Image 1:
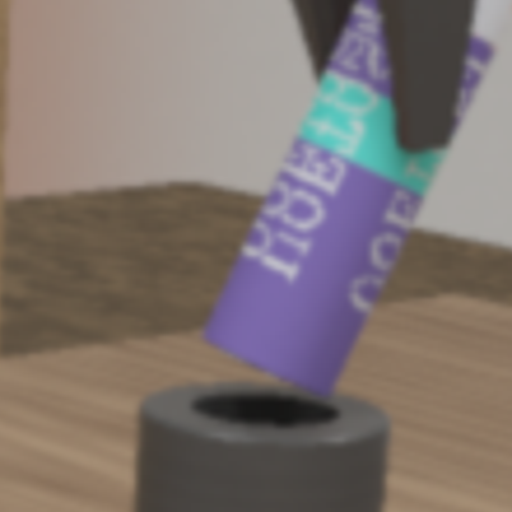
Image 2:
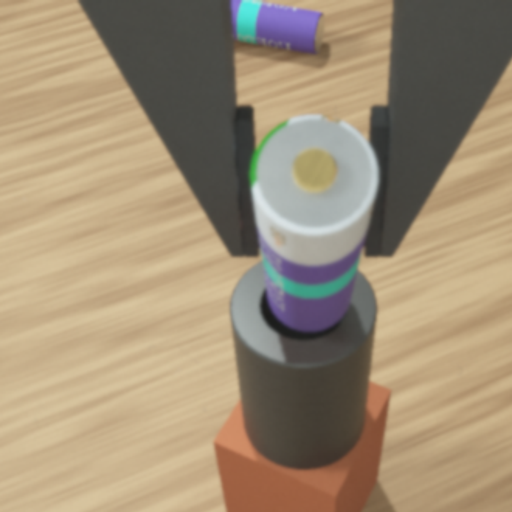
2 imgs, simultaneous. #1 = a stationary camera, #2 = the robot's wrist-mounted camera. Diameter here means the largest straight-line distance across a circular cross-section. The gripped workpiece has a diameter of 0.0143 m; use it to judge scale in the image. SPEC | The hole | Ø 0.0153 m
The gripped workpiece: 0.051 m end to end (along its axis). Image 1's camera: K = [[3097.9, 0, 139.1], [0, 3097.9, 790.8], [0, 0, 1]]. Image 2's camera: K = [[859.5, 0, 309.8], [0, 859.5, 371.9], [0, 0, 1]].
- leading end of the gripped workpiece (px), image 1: [264, 369]
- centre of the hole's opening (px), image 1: [265, 409]
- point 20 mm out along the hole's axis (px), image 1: [278, 211]
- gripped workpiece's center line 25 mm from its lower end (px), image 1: [372, 140]
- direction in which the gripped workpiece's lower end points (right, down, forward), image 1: [-0.42, 0.89, 0.18]
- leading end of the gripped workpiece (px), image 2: [309, 290]
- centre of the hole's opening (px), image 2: [303, 304]
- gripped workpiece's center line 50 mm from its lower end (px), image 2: [314, 172]
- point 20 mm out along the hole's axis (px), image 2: [303, 224]
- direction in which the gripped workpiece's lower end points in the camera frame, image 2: [-0.01, 0.17, 0.99]
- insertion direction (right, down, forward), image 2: [0.00, 0.55, 0.84]
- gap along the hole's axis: 3.8 mm
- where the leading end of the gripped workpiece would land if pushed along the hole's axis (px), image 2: [309, 304]
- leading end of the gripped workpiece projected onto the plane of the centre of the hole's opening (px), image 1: [261, 407]

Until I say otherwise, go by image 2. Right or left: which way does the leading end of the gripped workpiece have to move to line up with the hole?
left

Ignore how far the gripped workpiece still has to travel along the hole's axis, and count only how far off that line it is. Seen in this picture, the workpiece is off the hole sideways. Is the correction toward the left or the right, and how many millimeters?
Toward the left, 1.0 mm

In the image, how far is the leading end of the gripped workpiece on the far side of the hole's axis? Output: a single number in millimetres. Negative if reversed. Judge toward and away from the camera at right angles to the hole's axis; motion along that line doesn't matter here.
0.0

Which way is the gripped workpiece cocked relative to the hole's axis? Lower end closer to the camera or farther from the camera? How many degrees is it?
farther, 23.6°

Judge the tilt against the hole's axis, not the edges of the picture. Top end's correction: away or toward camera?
away

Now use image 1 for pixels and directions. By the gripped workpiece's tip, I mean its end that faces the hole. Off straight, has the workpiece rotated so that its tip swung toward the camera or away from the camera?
Toward the camera

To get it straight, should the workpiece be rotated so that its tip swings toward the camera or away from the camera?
Away from the camera
